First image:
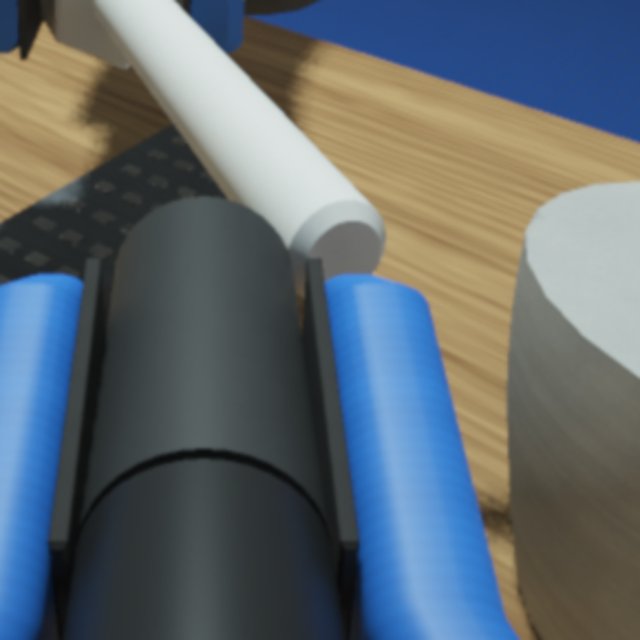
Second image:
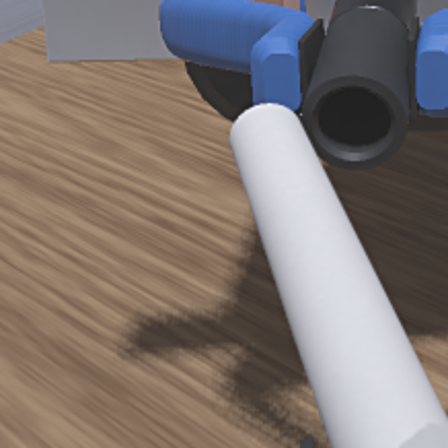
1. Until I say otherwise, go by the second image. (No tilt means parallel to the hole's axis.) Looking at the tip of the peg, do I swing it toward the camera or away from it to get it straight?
Toward

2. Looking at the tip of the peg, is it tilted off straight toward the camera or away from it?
Away

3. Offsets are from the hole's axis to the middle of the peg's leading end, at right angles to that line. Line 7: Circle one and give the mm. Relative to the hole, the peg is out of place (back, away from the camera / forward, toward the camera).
Back, away from the camera, 3.0 mm

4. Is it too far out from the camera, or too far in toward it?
Too far out from the camera, 3.0 mm.

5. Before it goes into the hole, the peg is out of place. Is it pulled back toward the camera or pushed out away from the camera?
Pushed out

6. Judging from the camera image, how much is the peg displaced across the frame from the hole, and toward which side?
9.2 mm toward the left

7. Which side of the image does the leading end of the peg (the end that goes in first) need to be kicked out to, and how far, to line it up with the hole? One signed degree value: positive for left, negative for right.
-20°
